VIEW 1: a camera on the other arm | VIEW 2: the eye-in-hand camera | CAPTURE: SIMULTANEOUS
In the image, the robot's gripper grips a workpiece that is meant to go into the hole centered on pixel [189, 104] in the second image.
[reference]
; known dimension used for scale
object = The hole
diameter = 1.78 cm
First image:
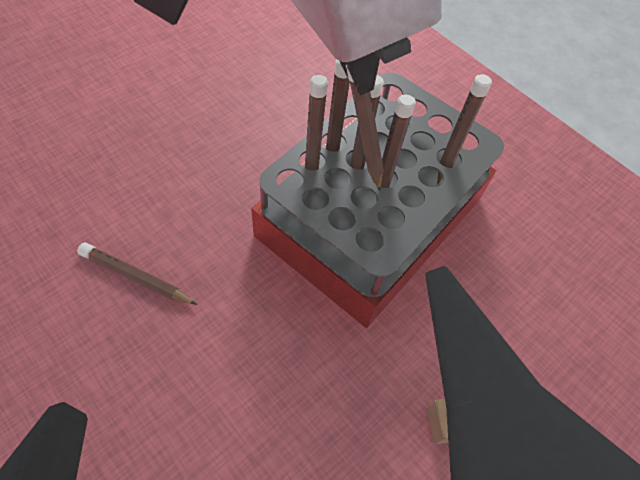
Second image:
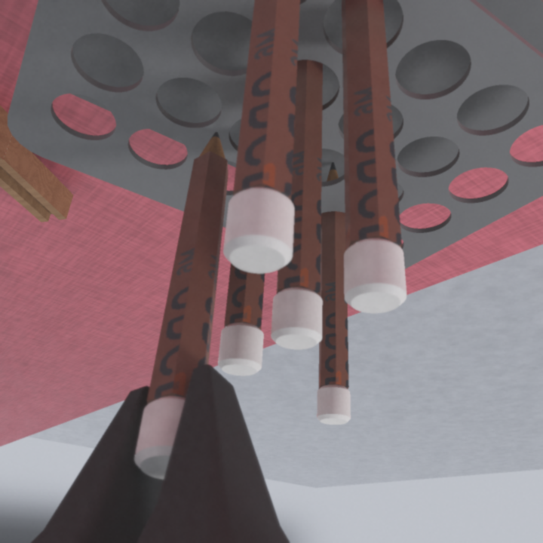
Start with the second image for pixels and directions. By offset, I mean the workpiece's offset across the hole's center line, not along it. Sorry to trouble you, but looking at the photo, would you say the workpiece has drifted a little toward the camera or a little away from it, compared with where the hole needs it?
away
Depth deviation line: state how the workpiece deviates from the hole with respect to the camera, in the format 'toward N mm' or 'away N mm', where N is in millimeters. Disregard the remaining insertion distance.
away 7.6 mm
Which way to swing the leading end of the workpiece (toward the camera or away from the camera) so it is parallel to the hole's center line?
Toward
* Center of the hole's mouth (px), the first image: (364, 197)
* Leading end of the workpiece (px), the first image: (379, 190)
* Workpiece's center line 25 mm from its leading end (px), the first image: (374, 163)
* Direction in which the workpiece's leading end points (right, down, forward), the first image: [0.22, 0.57, 0.79]
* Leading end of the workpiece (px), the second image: (216, 133)
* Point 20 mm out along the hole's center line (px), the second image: (178, 161)
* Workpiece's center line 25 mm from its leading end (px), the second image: (208, 184)
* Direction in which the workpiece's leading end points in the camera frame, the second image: [0.00, -0.70, 0.72]
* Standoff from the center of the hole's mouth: 1.2 mm
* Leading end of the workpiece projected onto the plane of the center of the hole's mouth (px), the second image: (216, 130)
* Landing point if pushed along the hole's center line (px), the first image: (379, 191)
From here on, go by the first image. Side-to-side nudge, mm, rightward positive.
-8.5 mm
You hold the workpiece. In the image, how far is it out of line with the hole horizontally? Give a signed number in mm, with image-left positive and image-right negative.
-8.5 mm
